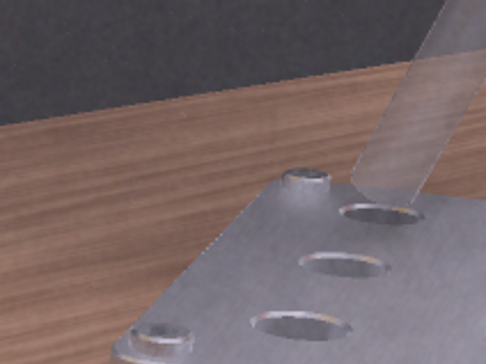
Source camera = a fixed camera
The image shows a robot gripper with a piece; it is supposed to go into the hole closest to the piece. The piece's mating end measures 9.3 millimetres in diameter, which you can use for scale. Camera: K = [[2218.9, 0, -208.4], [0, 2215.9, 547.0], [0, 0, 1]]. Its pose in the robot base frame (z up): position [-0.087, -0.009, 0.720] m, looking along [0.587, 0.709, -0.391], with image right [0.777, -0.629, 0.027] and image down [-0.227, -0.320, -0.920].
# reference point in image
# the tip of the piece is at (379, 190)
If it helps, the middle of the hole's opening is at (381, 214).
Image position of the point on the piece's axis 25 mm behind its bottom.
(470, 31)

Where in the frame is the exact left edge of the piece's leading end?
(351, 178)

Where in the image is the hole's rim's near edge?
(380, 223)

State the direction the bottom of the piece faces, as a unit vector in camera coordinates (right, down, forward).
[-0.31, 0.73, 0.61]

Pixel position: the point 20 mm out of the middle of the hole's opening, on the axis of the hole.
(401, 68)

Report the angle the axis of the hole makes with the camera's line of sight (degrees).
76 degrees

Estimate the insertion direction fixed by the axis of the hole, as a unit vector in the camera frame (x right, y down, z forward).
[-0.03, 0.92, 0.39]

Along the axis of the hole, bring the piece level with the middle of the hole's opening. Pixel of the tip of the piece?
(376, 214)

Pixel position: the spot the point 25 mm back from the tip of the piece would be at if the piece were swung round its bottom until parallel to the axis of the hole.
(404, 5)

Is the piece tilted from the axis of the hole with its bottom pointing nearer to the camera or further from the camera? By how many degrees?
further, 12 degrees

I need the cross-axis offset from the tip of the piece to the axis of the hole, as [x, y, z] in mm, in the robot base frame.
[0.8, -0.3, 0.0]

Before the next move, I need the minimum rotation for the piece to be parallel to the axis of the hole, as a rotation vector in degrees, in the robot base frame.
[-23, -3, 0]

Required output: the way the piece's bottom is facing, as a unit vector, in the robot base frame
[-0.05, 0.39, -0.92]

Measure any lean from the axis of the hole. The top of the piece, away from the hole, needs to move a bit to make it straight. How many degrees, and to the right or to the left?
20° to the left

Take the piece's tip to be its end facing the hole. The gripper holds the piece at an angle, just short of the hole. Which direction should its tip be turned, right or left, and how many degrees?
Right, 20 degrees
